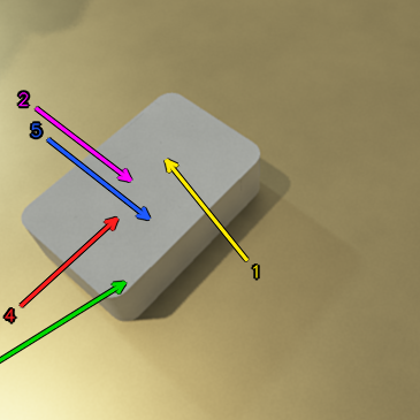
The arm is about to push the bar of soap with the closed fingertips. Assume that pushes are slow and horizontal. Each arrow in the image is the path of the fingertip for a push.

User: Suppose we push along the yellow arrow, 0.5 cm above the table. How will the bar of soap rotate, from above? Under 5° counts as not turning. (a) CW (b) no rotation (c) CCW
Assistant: c

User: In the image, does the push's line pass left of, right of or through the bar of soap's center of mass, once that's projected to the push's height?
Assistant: Right of it

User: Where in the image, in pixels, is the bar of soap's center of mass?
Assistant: (149, 199)

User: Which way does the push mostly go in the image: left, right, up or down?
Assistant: up
